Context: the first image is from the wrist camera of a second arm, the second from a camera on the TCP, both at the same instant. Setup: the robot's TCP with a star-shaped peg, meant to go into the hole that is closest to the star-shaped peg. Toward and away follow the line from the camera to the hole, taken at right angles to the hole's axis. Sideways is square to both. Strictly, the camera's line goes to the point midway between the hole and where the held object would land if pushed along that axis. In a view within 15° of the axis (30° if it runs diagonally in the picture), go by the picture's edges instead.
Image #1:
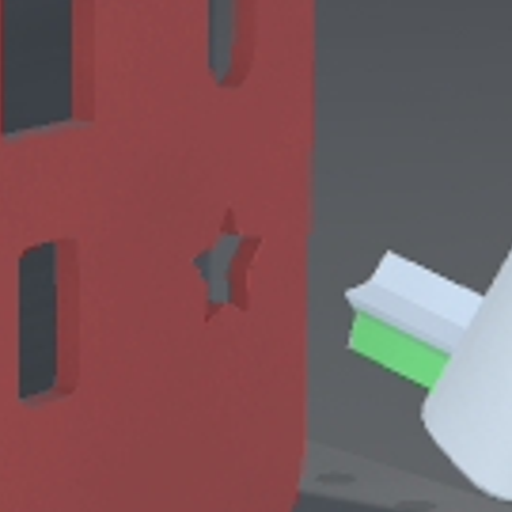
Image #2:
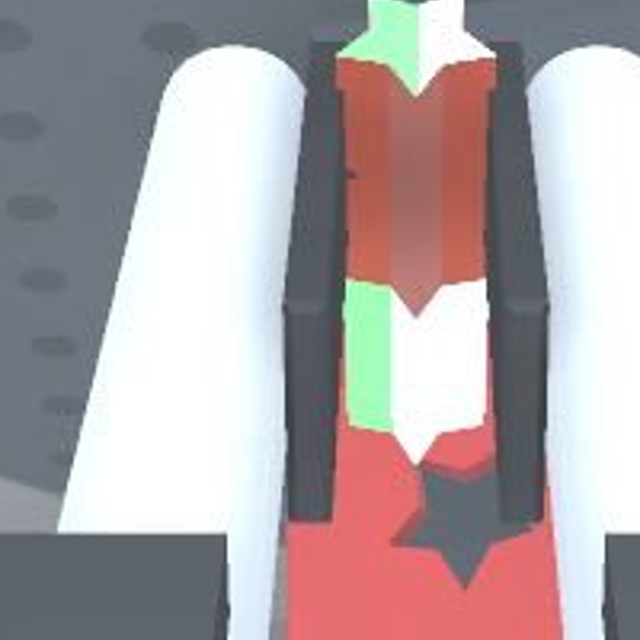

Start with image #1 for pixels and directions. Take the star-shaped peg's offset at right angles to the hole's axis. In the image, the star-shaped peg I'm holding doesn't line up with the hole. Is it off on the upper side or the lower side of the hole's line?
lower
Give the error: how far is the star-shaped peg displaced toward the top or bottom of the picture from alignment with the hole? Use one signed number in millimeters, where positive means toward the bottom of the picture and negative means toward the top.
+1.0 mm
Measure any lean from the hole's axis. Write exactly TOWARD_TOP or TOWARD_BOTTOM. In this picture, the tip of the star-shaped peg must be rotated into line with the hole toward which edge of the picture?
TOWARD_BOTTOM
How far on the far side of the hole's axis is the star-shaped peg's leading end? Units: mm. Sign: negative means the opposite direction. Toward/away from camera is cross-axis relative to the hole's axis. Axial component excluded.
0.3
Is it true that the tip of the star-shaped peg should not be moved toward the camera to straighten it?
No
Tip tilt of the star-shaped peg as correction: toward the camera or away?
As correction, the tip should be tilted 9° toward the camera.
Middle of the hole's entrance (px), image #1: (228, 268)
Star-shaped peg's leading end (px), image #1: (377, 301)
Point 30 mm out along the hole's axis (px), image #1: (489, 308)
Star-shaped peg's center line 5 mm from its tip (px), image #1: (414, 319)
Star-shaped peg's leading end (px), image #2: (415, 406)
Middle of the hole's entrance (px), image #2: (462, 511)
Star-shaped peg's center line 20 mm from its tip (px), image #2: (415, 230)
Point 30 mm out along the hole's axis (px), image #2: (379, 345)
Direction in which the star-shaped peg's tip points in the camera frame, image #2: [0.00, 0.73, 0.68]
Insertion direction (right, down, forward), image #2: [0.21, 0.57, 0.79]
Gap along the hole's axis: 17.7 mm
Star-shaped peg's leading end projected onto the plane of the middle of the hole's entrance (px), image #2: (462, 499)
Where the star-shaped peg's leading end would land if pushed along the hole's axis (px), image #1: (228, 277)
